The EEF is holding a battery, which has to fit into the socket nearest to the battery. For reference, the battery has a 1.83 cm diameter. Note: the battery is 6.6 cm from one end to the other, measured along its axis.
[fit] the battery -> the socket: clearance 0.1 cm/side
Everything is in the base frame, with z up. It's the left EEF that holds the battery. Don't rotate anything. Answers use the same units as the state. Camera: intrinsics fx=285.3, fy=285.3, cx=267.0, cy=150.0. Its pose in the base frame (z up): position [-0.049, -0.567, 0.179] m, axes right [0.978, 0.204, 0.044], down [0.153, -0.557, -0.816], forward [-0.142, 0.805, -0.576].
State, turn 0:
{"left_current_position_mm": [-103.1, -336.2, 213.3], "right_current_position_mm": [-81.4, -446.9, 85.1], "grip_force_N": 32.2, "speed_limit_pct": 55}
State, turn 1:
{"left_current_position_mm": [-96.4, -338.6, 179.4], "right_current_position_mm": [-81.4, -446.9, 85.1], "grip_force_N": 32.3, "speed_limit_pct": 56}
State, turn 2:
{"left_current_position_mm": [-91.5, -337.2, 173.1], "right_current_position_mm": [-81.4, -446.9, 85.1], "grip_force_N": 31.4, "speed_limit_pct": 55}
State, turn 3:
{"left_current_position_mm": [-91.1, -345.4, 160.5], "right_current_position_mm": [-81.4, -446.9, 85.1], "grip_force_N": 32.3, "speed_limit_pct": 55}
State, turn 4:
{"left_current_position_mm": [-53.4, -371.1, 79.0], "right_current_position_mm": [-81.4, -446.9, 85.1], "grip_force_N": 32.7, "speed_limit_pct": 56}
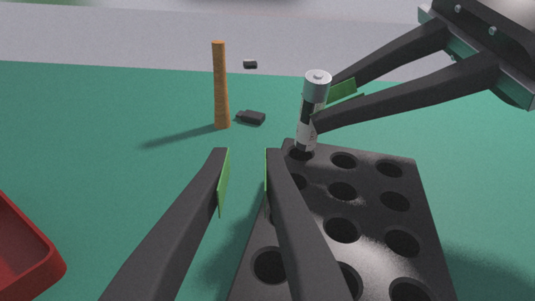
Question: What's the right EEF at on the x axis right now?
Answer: -81.4

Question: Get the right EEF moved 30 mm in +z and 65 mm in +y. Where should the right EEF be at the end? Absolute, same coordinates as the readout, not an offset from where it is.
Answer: [-81.4, -381.9, 115.1]
